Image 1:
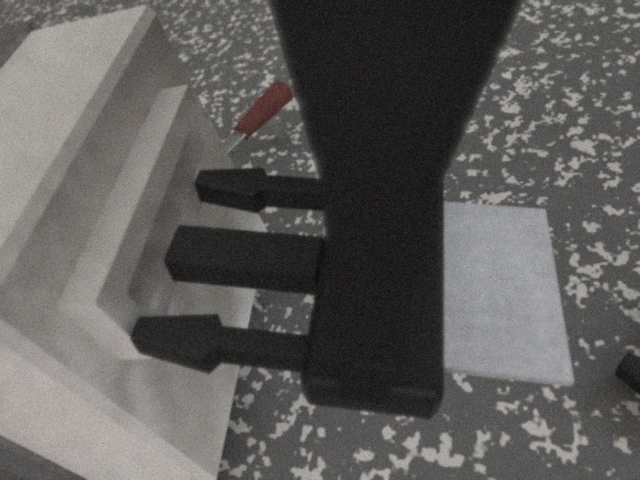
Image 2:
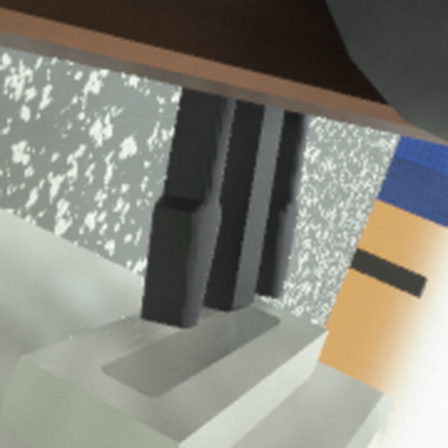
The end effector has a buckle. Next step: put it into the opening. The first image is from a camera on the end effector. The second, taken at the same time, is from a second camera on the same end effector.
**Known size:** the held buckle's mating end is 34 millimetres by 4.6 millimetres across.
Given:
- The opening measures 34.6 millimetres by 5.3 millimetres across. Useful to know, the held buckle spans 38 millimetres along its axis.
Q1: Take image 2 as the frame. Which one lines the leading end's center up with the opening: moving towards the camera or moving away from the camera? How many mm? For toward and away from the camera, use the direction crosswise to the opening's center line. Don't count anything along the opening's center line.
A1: Towards, 8 mm
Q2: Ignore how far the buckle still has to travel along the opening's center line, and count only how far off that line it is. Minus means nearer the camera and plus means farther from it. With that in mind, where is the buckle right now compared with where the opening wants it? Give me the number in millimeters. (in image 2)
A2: +8 mm
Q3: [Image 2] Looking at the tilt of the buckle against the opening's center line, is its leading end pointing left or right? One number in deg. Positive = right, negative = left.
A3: 11
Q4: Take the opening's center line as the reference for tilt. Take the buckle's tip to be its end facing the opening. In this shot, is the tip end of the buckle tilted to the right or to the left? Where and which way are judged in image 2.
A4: It's tilted to the right.
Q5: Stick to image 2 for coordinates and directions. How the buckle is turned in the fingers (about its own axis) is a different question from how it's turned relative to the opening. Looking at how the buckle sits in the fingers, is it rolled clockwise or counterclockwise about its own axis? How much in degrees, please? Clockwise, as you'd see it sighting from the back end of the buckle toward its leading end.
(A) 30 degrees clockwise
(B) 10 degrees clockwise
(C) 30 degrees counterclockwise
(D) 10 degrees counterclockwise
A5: C
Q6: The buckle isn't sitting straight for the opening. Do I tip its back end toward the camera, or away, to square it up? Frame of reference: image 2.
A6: Toward
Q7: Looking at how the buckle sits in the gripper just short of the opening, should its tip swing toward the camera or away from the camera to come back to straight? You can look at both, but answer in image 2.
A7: Its tip should swing 6° away from the camera.
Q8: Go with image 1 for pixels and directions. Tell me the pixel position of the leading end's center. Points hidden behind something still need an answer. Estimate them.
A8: [173, 252]
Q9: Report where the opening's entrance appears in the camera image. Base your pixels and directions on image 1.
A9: [172, 206]
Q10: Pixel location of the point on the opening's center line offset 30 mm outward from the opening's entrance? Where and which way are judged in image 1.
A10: [368, 183]
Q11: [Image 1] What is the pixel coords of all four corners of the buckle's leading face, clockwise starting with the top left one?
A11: [200, 168], [206, 188], [140, 355], [129, 338]
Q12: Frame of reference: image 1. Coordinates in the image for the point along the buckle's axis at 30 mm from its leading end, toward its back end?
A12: [381, 271]
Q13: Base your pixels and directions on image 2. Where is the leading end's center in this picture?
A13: [221, 305]
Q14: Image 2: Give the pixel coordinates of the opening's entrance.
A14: [207, 340]
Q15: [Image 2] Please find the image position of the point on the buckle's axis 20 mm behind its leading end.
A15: [253, 112]
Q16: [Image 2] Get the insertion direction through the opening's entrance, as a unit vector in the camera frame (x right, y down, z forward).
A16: [-0.34, 0.94, -0.03]
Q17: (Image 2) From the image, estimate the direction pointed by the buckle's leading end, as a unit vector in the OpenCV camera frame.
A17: [-0.16, 0.98, -0.15]
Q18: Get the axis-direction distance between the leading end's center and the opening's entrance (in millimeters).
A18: 1 mm
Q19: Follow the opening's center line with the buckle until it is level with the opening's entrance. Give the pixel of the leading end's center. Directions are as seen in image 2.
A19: [216, 318]
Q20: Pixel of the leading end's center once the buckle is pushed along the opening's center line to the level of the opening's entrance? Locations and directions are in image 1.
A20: [164, 253]
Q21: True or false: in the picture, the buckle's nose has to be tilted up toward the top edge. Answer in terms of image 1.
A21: False
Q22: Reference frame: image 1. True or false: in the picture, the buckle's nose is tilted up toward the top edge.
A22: True
